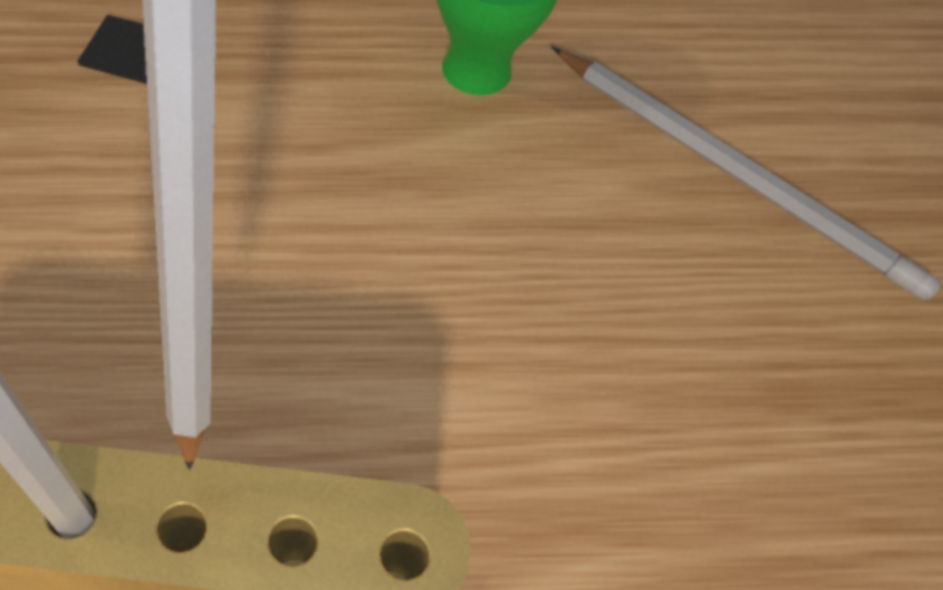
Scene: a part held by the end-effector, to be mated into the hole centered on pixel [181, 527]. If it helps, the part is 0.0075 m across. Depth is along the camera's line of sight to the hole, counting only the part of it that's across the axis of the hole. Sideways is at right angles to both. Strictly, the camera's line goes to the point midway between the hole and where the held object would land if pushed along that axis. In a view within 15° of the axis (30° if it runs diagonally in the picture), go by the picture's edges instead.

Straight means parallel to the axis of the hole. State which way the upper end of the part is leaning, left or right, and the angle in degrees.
Right, 8 degrees

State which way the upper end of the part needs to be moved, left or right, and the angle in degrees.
Left, 8 degrees

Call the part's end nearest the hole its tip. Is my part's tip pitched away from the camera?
No.

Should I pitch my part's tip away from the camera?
Yes.

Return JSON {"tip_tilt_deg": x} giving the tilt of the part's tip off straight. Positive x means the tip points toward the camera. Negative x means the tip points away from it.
{"tip_tilt_deg": 7}

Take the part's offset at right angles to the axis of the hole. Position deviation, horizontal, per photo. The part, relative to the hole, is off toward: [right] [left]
Right

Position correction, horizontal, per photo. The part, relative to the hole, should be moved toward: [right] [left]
Left

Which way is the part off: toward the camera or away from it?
Away from the camera, 8.0 mm.
